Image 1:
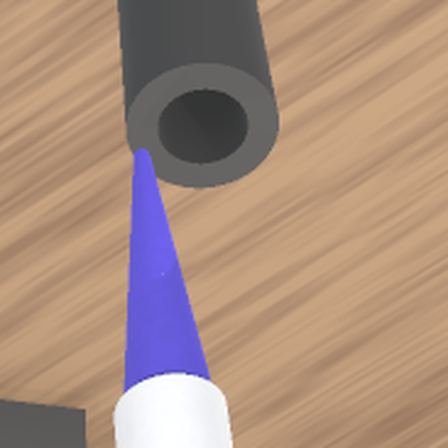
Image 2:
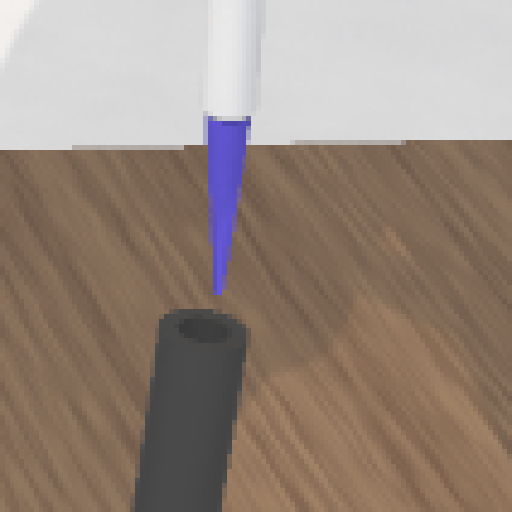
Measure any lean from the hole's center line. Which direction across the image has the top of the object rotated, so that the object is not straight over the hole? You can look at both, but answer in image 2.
Left
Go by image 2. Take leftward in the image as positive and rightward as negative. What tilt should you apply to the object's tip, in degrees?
5°
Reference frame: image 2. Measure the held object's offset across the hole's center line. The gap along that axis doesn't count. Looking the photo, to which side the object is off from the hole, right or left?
Right
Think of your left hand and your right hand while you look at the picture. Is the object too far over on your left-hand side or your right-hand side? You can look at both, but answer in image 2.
It's too far over on the right-hand side.
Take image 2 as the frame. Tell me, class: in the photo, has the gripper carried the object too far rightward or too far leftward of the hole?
It has carried it too far rightward.
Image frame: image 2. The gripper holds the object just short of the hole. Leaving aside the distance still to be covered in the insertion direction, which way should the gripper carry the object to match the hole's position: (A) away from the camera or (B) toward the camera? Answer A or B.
B
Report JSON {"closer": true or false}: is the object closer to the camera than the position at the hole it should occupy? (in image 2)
{"closer": false}
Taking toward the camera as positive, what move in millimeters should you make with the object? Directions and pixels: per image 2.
5.4 mm
